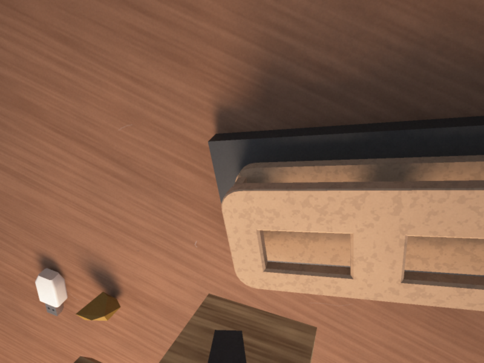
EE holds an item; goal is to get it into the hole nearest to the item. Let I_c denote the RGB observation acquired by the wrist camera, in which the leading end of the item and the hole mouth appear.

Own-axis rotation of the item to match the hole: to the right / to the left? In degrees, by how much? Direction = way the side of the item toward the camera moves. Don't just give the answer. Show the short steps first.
Across its tip, its midline runs from (215, 313) to (308, 345)
Matched to the hole, that would run from (215, 319) to (308, 338)
So it's rolled about 9° to the right
Answer: left, 9°

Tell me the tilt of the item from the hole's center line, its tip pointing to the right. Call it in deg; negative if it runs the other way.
6

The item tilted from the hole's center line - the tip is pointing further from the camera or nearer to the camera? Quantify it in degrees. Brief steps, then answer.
If it were straight, the item would be seen about 55° from end-on
It's seen about 47° from end-on
Its back end leans 55 - 47 = 8° nearer to the camera, so its tip points further from the camera
Answer: further, 8°

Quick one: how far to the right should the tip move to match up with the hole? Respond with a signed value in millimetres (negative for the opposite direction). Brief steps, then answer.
Tip at (259, 328), hole at (304, 254)
Gap along the axis ≈ 33.3 mm
Pushed straight in, it lands at (282, 240)
Its miss has a component of 24.5 px to the left
Scale that way ≈ 3.16 px/mm
Offset = 24.5 / 3.16 = 7.8 mm
Answer: 7.8

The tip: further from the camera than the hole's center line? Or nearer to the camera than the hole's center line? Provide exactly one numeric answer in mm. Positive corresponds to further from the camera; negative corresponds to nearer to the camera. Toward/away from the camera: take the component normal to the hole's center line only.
-3.6

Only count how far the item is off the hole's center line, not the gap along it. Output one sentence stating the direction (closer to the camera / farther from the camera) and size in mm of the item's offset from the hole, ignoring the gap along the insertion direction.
The item is 3.6 mm closer to the camera.

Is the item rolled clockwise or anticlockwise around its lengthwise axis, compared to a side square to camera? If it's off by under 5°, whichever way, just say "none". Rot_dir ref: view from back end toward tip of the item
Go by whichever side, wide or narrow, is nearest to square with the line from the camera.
anticlockwise
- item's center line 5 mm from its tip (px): (252, 345)
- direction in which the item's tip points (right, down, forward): [0.36, -0.32, 0.88]
